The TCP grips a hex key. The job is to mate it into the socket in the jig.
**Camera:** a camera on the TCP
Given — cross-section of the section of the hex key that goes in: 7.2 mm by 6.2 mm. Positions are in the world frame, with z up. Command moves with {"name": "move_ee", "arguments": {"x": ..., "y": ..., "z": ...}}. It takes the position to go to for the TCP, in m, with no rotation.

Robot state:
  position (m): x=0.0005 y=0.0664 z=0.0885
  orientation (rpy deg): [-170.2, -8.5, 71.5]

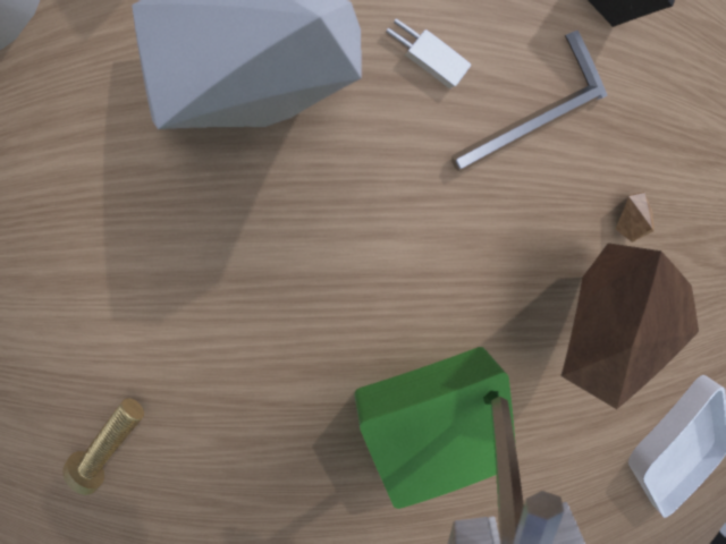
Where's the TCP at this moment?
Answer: x=0.0005 y=0.0664 z=0.0885
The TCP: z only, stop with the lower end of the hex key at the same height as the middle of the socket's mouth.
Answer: {"name": "move_ee", "arguments": {"x": 0.0005, "y": 0.0664, "z": 0.0797}}
